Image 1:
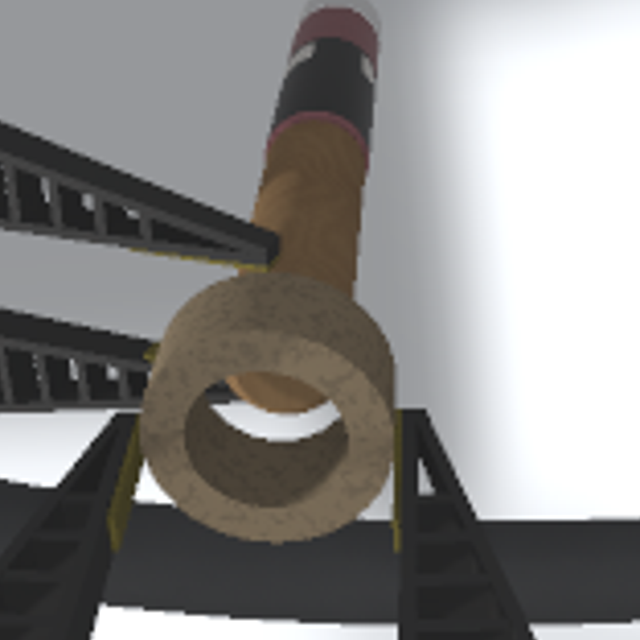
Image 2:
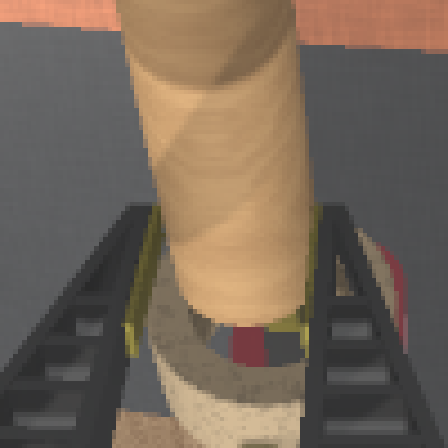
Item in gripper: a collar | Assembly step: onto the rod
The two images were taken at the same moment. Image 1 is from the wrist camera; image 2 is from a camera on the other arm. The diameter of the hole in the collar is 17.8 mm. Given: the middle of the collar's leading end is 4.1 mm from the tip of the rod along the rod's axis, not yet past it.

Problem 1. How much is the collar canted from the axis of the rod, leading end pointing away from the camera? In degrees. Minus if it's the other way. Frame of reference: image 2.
0

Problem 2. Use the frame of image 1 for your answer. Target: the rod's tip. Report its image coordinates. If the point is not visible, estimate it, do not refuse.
x=282, y=369

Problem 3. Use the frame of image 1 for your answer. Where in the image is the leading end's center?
x=276, y=376

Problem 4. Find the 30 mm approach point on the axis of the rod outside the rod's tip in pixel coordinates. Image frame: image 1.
x=257, y=529

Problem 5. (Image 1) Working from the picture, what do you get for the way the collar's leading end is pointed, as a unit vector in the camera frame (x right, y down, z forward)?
[-0.01, -0.35, 0.94]

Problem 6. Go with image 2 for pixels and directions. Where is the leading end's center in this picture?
x=269, y=299

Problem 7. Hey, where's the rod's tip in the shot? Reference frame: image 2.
x=250, y=276

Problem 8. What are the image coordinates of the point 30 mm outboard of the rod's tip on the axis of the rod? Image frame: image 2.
x=274, y=414

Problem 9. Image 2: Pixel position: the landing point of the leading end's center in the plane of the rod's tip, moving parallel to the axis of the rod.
x=265, y=278

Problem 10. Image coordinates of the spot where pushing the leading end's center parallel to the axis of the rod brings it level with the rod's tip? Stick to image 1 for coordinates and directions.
x=279, y=357
